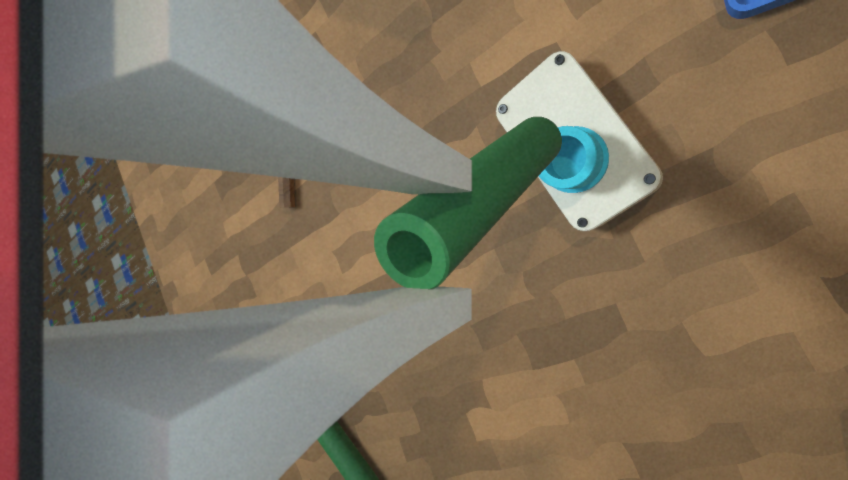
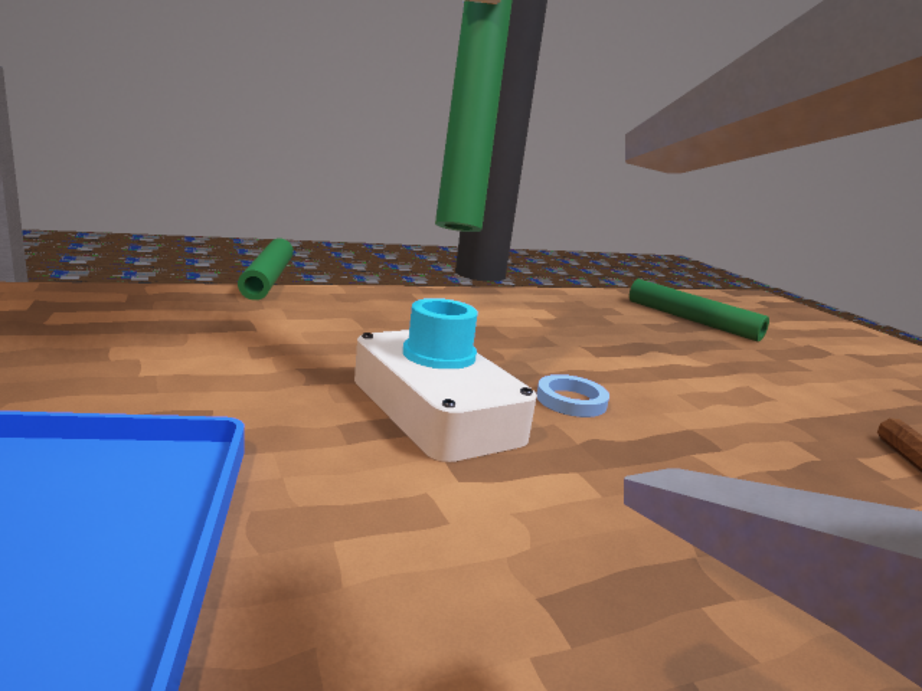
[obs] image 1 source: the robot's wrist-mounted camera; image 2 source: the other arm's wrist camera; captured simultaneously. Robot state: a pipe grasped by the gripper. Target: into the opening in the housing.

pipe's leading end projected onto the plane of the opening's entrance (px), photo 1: (560, 148)
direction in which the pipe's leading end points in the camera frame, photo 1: [0.47, -0.41, 0.78]
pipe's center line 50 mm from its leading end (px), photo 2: (474, 103)
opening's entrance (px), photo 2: (444, 307)
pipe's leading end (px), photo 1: (537, 141)
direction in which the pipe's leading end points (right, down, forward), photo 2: [-0.13, 0.99, 0.01]
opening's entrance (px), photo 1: (563, 157)
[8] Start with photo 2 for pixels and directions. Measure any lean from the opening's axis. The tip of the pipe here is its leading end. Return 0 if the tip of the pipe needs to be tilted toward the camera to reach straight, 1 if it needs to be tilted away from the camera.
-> 1
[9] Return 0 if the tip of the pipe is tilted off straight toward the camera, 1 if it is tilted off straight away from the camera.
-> 0
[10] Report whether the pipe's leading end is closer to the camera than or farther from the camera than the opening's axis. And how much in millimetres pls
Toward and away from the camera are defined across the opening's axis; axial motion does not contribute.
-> closer, 4.2 mm
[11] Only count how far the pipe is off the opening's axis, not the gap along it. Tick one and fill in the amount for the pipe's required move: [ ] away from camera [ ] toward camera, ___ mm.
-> Away from camera, 4.2 mm
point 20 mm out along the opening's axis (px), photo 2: (450, 262)
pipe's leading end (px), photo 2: (458, 226)
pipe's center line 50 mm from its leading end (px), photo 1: (491, 181)
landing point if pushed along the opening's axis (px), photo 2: (448, 311)
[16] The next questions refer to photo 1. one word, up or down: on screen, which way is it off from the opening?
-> up
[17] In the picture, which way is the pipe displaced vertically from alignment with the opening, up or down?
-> Up
